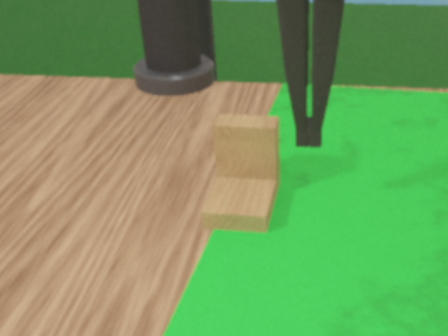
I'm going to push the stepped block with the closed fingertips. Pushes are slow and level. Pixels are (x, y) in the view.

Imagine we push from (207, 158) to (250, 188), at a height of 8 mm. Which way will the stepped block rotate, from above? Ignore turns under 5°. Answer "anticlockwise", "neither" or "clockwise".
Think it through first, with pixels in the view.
In the view, it goes mostly right.
The center of mass is at (245, 172). Projected to the push's height, it's at (246, 186).
The push's line passes through the center of mass.
Pushing right, through the center of mass, slides it with almost no turn.
Answer: neither
